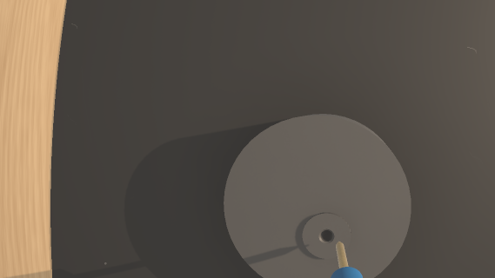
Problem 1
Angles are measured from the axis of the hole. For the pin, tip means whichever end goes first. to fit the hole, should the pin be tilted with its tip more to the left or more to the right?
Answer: right

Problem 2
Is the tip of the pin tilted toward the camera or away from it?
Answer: toward

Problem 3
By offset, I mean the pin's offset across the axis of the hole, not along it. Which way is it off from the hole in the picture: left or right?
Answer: Right

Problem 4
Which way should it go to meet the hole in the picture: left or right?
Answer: Left

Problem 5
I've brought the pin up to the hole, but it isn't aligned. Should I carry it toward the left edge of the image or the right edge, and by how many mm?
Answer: The left edge, 5 mm
